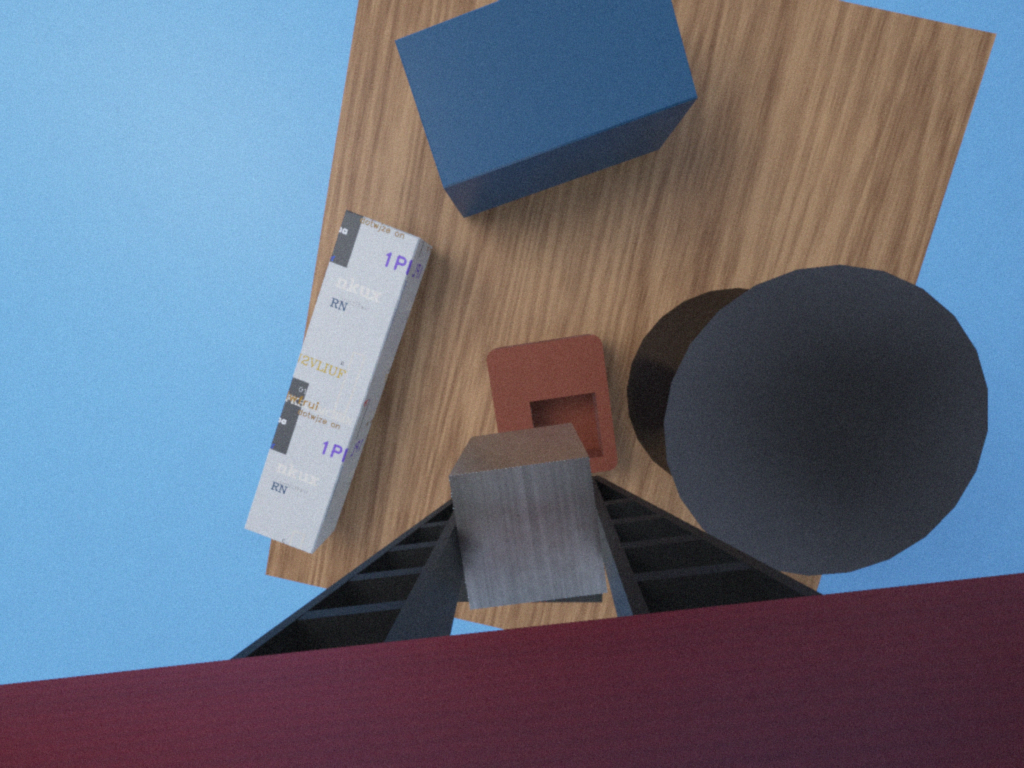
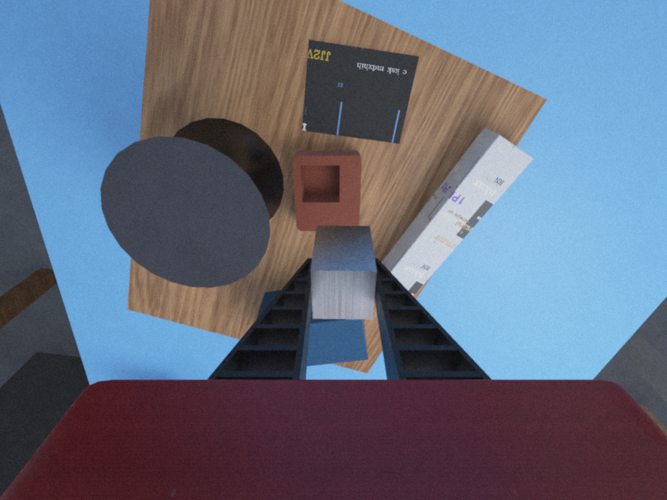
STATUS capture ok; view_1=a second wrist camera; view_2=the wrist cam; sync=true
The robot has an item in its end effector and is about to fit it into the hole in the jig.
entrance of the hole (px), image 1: (566, 429)
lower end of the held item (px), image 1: (528, 478)
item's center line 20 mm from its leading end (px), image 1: (528, 501)
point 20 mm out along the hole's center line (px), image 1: (570, 439)
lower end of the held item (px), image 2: (342, 248)
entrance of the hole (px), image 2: (320, 184)
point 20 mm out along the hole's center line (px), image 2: (319, 193)
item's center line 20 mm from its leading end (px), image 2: (342, 269)
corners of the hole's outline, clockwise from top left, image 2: (300, 165), (339, 165), (339, 202), (302, 202)
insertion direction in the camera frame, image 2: [0.01, -0.51, 0.86]
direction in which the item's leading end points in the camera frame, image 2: [0.02, -0.54, 0.84]
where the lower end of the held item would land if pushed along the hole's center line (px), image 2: (341, 192)
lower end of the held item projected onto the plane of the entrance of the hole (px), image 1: (529, 419)
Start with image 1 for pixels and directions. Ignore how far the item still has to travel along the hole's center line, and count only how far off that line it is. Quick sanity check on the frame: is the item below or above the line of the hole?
Above
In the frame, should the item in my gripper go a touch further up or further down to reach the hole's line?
down
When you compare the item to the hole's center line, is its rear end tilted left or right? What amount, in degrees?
right, 0.4°
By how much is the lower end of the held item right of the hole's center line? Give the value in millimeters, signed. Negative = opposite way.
-16.7
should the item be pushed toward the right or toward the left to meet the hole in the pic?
toward the right
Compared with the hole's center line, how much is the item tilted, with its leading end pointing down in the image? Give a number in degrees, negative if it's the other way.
2.1
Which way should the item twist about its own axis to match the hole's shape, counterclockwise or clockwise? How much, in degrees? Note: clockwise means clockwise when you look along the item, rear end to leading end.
counterclockwise, 0.3°
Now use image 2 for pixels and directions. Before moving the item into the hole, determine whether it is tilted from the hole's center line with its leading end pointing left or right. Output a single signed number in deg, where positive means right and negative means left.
0.6
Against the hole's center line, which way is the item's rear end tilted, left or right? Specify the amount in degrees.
left, 0.6°
